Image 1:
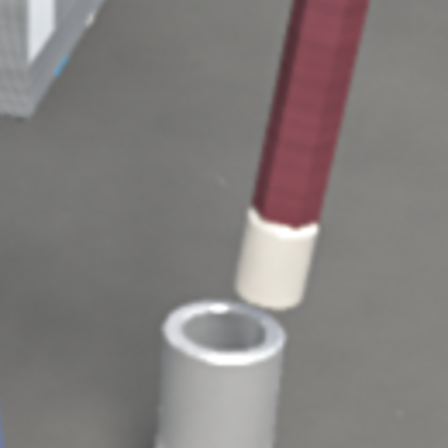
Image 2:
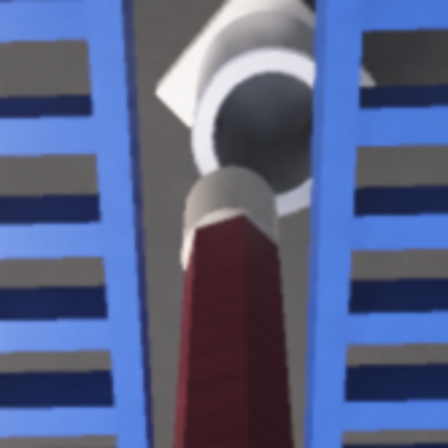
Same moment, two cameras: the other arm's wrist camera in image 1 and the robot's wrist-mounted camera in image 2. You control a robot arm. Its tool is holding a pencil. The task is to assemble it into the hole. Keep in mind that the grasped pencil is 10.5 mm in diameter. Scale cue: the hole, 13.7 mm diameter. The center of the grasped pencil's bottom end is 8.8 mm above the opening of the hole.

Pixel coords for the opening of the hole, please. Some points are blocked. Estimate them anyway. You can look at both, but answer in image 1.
[224, 329]
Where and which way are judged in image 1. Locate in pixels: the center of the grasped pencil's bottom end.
[266, 296]
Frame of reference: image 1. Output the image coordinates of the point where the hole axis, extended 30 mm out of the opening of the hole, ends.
[239, 149]
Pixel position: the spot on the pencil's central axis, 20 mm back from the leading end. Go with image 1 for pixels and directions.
[292, 175]
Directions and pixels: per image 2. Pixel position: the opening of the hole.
[271, 136]
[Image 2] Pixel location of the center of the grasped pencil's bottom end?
[231, 209]
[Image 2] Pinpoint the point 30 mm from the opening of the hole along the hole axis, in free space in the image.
[281, 211]
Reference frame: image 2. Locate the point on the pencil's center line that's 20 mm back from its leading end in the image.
[231, 286]
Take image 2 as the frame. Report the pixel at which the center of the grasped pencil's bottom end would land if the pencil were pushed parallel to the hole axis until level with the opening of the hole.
[230, 188]
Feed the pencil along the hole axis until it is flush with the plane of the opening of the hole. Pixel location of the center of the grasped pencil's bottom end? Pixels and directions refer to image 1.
[261, 346]
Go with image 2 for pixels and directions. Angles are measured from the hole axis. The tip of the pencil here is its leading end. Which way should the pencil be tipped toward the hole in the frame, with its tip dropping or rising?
dropping
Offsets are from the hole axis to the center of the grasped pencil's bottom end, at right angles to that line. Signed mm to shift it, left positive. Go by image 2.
-4.7 mm
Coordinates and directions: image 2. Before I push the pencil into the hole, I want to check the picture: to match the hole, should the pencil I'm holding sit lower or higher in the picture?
higher
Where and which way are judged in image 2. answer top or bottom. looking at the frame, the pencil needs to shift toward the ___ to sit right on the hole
top
